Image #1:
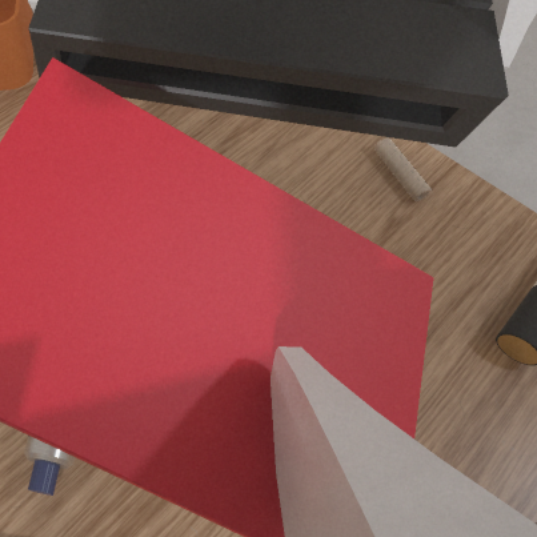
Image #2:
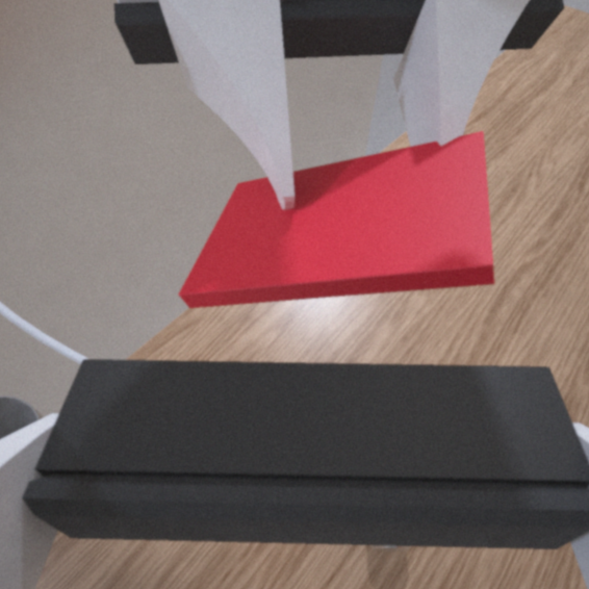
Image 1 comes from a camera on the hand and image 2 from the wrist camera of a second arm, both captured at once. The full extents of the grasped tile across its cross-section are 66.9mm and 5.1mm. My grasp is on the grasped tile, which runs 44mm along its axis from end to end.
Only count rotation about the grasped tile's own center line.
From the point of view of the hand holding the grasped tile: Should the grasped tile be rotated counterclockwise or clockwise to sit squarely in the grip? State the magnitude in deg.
21.5° counterclockwise

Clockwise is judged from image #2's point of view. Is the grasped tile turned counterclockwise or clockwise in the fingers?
Counterclockwise

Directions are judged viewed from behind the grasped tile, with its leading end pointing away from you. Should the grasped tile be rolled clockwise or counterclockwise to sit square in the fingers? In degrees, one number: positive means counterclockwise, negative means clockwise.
21.5

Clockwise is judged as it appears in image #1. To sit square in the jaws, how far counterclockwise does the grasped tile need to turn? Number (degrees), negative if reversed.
21.5
